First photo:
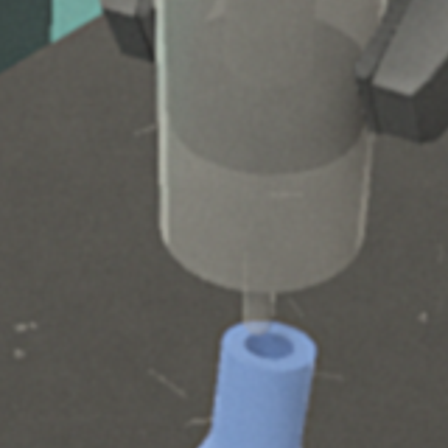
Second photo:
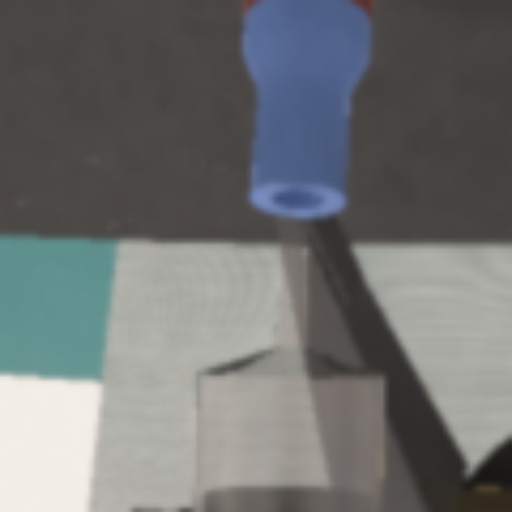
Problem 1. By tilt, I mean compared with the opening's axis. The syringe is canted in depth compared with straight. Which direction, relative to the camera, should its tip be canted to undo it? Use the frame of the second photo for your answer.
Away from the camera

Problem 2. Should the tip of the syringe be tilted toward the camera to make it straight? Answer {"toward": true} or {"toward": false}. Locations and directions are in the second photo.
{"toward": false}

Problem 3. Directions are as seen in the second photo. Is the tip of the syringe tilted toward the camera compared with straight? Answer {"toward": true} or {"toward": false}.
{"toward": true}

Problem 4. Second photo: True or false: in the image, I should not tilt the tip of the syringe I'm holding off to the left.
True

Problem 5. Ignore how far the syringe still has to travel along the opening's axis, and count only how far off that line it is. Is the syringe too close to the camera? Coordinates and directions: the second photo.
No.
